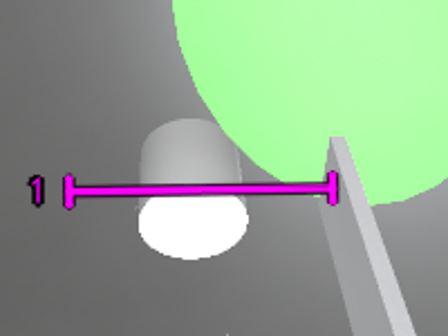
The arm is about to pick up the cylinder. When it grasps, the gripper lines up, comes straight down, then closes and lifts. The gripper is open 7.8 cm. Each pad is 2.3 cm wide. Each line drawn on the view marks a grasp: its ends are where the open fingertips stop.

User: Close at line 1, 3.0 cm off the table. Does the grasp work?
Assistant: No
